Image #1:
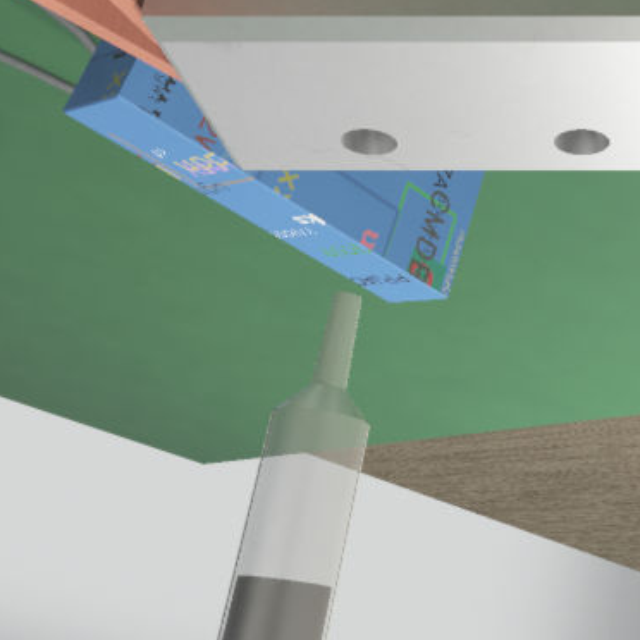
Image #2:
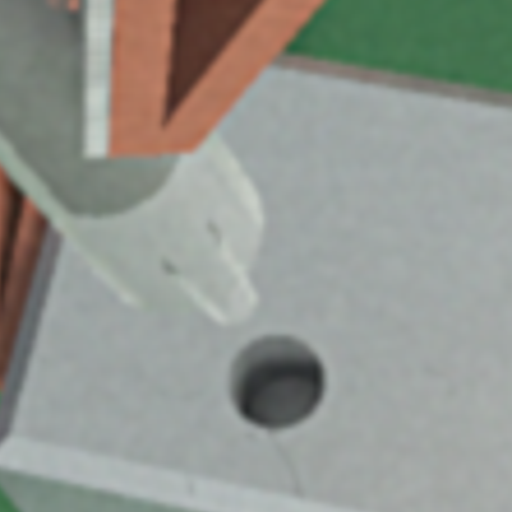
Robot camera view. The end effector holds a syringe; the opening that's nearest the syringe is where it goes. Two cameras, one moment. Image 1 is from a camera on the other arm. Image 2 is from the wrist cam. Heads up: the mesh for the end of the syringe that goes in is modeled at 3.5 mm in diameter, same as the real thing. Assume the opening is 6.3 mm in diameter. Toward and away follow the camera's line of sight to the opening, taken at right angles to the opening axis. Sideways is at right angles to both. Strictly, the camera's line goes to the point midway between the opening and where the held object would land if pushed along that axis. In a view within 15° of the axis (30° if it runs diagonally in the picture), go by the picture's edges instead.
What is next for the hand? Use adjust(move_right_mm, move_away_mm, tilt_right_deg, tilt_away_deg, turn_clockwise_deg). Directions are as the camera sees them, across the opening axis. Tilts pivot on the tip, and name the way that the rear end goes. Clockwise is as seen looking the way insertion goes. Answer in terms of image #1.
adjust(0.2, -0.6, 5, -3, 0)
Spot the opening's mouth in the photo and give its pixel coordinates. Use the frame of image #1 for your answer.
(368, 142)
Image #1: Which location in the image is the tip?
(348, 296)
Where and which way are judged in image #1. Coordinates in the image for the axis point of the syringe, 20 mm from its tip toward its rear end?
(303, 499)
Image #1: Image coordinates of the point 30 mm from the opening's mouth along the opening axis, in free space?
(334, 415)
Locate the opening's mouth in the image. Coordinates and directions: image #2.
(276, 381)
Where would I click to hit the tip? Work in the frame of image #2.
(232, 300)
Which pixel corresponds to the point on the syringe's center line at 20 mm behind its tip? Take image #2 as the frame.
(140, 184)
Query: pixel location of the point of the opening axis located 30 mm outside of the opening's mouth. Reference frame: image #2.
(209, 220)
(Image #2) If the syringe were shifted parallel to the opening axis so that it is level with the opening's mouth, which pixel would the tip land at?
(269, 389)
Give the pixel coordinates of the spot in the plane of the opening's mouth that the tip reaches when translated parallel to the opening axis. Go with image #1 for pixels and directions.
(367, 144)
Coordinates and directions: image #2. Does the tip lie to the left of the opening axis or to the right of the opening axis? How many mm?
left, 0.6 mm
